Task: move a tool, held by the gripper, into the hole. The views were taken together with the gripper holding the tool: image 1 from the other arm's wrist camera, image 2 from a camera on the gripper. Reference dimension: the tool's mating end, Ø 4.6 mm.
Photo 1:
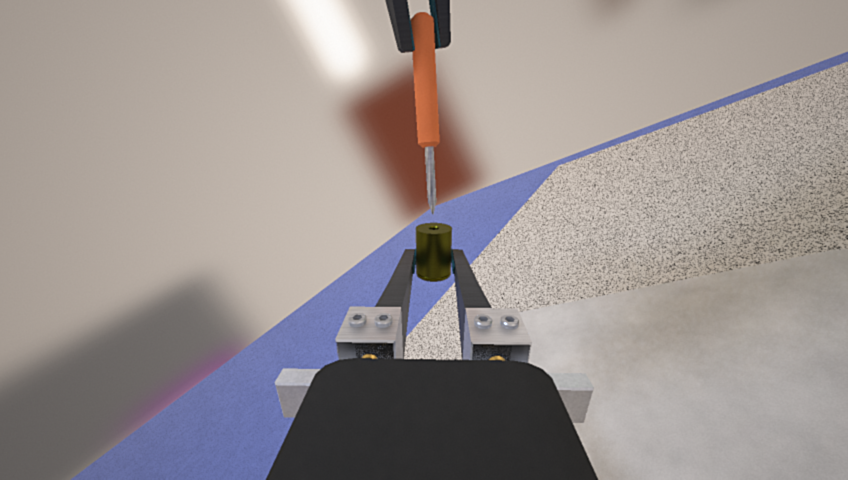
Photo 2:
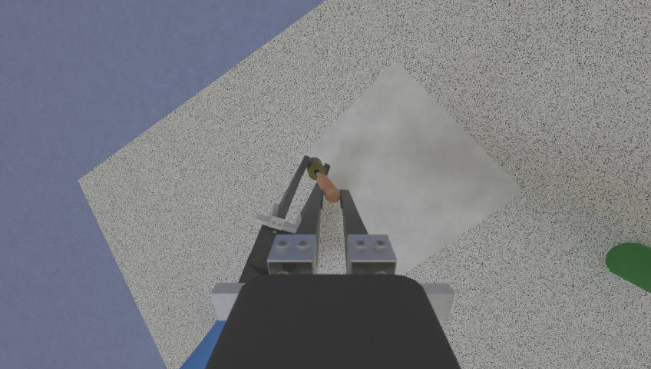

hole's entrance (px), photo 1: (433, 227)
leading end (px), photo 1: (432, 214)
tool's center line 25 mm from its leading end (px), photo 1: (430, 167)
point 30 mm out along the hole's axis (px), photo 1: (434, 173)
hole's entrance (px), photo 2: (316, 172)
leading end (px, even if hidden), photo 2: (317, 172)
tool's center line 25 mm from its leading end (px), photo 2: (320, 177)
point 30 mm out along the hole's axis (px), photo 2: (320, 181)
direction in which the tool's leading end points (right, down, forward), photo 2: [-0.17, -0.24, 0.96]
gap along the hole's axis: 7 mm
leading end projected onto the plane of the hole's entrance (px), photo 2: (316, 170)
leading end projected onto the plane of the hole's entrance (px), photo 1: (432, 227)
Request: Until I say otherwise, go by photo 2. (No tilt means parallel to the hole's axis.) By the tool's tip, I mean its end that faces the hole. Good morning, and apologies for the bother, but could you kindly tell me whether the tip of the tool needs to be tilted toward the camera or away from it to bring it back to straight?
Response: Toward
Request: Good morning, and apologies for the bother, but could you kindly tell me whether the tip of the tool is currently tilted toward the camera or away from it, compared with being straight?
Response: Away
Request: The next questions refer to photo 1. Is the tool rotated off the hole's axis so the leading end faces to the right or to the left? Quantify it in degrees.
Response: 4 deg right
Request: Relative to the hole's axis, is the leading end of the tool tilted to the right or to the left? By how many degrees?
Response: 4 deg right
